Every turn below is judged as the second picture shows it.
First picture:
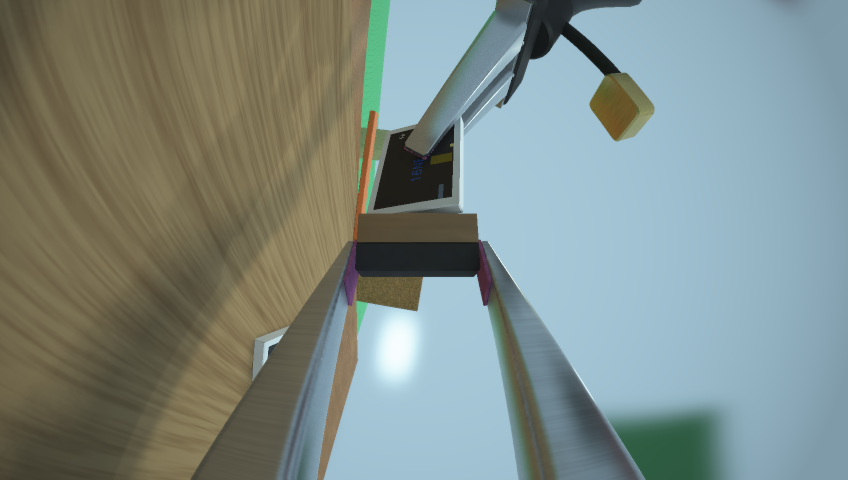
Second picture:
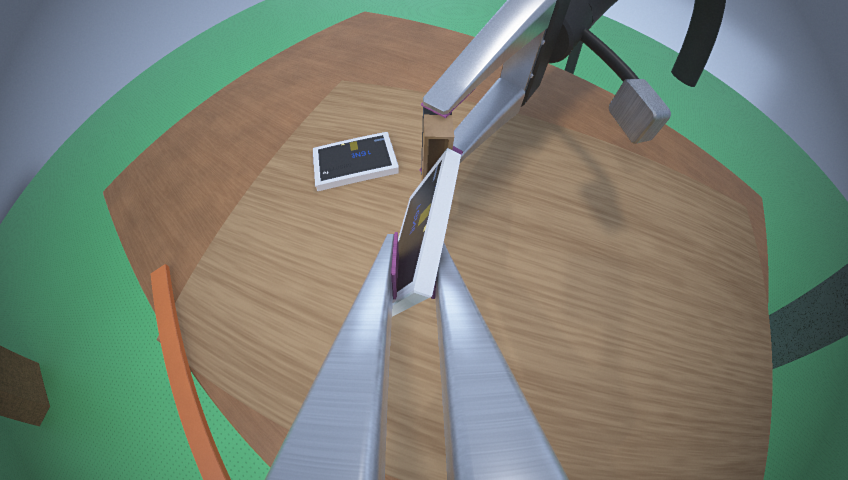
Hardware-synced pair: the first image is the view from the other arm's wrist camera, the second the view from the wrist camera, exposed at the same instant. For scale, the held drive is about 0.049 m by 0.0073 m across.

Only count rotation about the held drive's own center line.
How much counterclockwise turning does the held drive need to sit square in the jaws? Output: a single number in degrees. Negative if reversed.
+22.0

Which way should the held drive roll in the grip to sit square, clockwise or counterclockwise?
counterclockwise

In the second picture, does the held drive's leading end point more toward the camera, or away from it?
away
